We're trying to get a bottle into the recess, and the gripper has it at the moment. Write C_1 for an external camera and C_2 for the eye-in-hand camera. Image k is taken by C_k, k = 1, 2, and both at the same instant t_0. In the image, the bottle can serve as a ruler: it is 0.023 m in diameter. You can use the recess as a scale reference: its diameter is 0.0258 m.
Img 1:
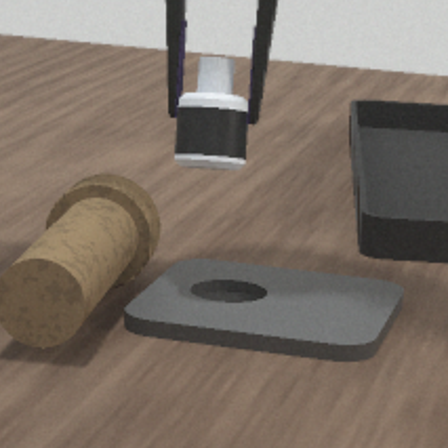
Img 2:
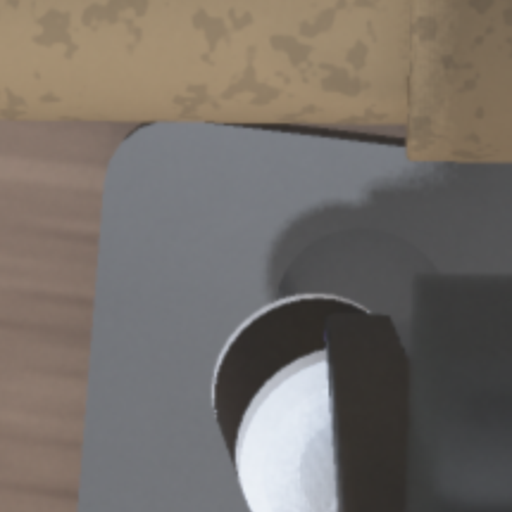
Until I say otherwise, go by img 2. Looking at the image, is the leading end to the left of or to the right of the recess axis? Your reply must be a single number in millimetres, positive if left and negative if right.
7
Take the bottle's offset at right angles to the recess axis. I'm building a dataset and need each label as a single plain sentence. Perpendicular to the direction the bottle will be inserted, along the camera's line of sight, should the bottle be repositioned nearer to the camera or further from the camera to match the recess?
It should be repositioned further from the camera.
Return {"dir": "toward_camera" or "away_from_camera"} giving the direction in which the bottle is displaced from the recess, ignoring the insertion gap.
{"dir": "toward_camera"}
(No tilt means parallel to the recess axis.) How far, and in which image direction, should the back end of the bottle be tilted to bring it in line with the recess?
15° to the left
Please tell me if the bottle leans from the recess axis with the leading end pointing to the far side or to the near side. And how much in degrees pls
2° to the far side
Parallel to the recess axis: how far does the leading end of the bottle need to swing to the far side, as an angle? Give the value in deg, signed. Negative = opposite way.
-2
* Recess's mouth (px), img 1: (228, 290)
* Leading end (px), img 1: (209, 168)
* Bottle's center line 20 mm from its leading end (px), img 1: (213, 106)
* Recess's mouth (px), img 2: (362, 310)
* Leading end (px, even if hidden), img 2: (304, 378)
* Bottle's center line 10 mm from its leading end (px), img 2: (323, 413)
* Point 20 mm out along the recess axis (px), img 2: (359, 364)
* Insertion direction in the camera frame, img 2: [0.10, -0.25, 0.96]
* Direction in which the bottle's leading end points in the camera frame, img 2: [-0.17, -0.23, 0.96]
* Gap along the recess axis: 42 mm
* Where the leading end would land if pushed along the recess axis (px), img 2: (320, 261)
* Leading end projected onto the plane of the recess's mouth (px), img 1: (202, 294)
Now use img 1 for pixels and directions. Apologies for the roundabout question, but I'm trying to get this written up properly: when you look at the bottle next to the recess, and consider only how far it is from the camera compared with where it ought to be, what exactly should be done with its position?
Move it farther from the camera
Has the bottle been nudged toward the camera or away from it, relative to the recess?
Toward it
